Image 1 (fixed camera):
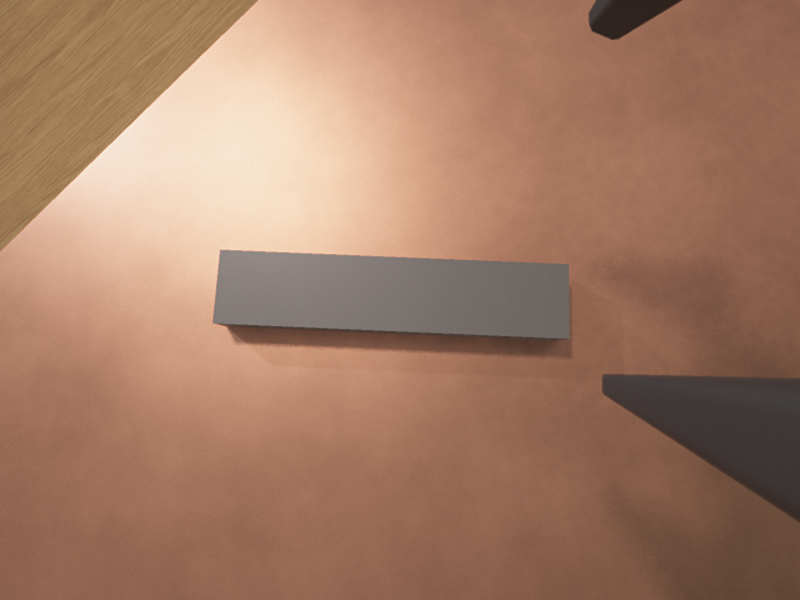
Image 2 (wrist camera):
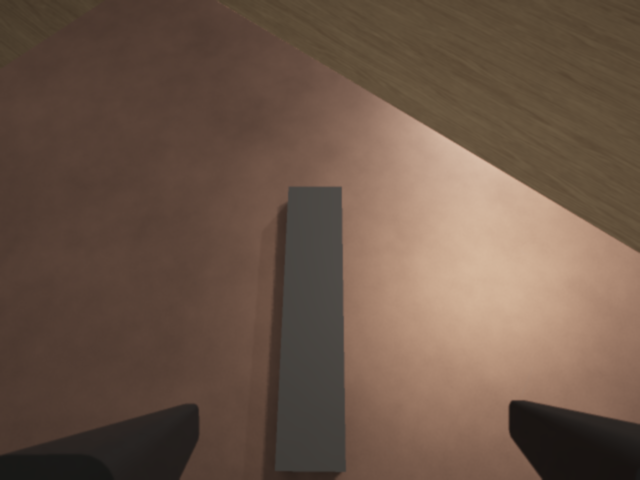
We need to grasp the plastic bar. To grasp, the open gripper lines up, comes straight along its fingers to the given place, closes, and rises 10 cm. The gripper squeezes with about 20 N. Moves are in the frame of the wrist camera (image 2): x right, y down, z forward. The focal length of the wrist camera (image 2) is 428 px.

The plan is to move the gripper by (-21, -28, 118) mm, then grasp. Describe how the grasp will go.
It's held firmly, and lifts cleanly.

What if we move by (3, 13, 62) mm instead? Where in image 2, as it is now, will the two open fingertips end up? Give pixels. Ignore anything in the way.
(243, 393) and (458, 390)

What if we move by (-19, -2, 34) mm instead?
(176, 382) and (426, 379)

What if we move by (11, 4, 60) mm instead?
(258, 376) and (476, 374)

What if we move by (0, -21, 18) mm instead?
(212, 345) and (487, 342)

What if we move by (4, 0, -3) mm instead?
(209, 426) and (525, 422)

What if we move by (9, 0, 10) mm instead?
(232, 409) and (521, 406)

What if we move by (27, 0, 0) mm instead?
(281, 422) and (591, 418)
